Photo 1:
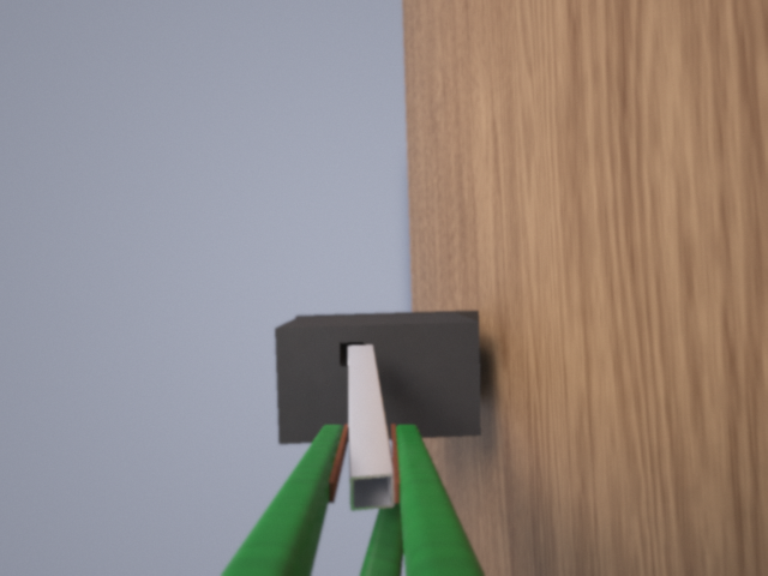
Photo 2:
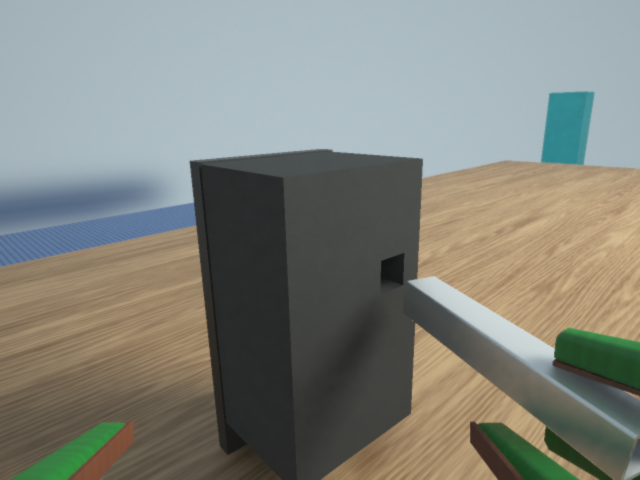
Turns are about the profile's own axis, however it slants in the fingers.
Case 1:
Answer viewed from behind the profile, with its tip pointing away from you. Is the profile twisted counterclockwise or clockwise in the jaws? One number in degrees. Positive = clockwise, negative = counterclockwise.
+1
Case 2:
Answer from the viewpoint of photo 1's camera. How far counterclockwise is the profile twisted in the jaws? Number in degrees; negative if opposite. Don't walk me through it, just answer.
-1
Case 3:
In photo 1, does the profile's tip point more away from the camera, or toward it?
away
